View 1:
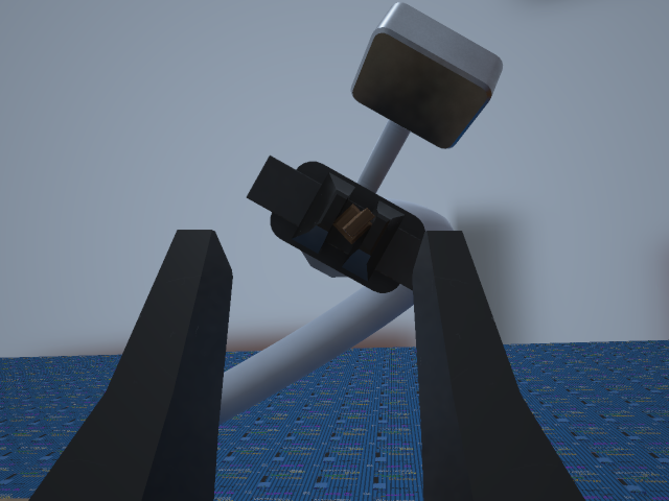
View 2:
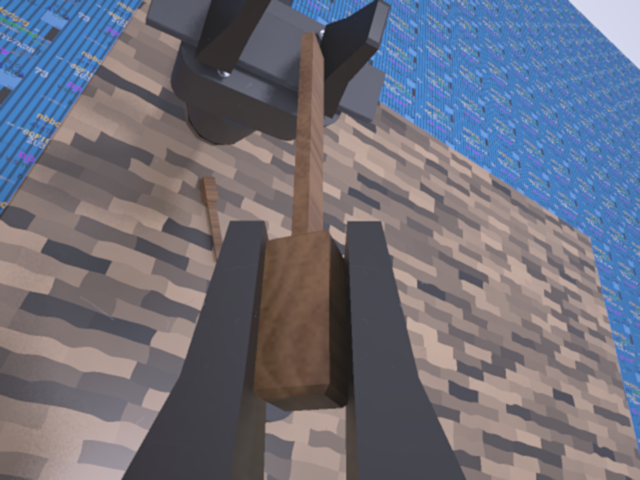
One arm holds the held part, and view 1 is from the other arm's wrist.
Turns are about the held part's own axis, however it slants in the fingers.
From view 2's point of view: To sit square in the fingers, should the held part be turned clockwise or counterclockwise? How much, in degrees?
Clockwise, 18°
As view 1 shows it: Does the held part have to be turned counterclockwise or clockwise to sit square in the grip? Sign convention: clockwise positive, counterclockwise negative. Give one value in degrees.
-18
